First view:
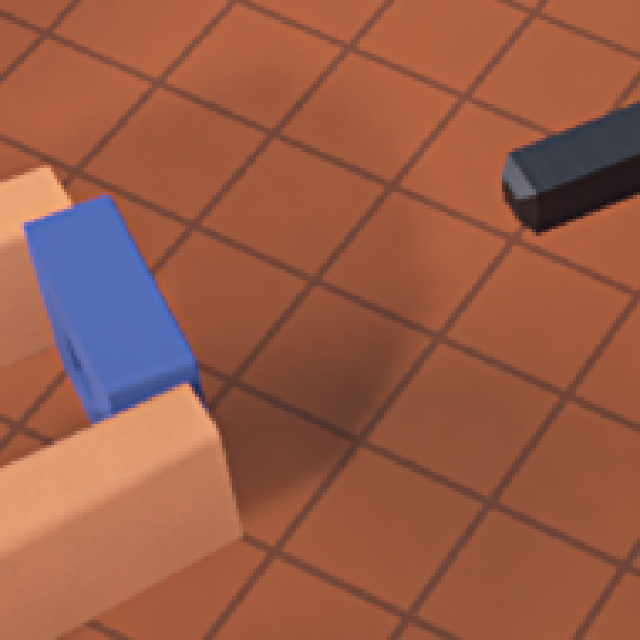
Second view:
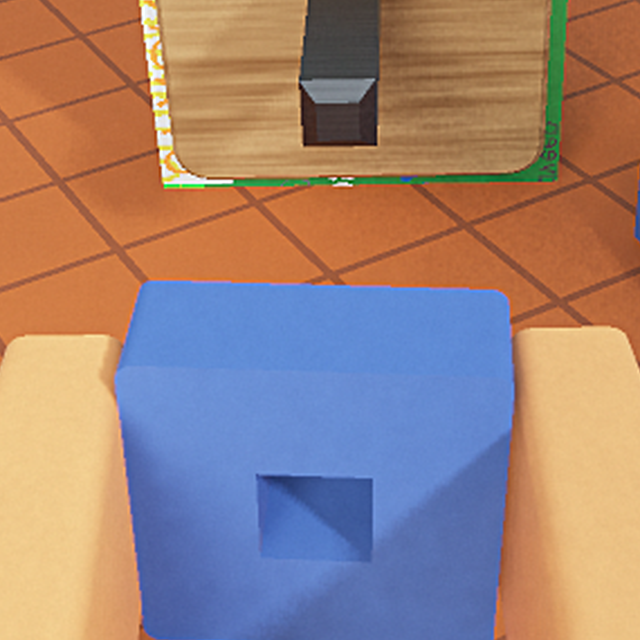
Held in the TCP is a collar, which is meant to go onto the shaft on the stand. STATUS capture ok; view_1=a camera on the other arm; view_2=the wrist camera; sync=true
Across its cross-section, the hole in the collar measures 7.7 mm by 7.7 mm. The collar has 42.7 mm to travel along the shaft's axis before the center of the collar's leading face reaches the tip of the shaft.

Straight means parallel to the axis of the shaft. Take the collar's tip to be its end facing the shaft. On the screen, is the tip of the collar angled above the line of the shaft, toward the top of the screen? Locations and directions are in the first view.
No

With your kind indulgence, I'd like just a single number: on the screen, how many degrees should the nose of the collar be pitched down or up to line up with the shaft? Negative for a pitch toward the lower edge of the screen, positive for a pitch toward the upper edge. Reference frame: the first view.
+2°

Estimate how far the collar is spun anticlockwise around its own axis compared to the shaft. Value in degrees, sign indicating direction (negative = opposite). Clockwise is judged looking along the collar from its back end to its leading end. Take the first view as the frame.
-2

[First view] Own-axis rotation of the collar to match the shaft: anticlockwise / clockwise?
Anticlockwise

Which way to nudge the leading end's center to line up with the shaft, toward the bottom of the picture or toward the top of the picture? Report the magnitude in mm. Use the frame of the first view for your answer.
Up, 0.9 mm

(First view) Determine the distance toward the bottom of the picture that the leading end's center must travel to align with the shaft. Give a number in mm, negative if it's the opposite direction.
-0.9
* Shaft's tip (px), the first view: (510, 199)
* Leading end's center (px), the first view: (167, 344)
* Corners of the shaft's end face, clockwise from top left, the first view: (501, 175), (517, 199), (519, 222), (503, 199)
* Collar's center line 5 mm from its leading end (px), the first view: (124, 360)
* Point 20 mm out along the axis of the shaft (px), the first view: (352, 261)
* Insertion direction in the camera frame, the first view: [0.87, -0.40, 0.29]
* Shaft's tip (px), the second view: (337, 122)
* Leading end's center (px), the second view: (324, 425)
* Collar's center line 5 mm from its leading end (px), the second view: (319, 471)
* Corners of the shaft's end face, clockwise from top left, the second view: (315, 103), (358, 102), (360, 140), (317, 141)
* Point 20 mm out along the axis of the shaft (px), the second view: (330, 240)
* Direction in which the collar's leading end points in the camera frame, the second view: [0.06, -0.60, 0.79]
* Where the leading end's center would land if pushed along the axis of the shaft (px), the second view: (342, 131)
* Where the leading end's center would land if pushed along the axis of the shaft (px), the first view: (512, 207)
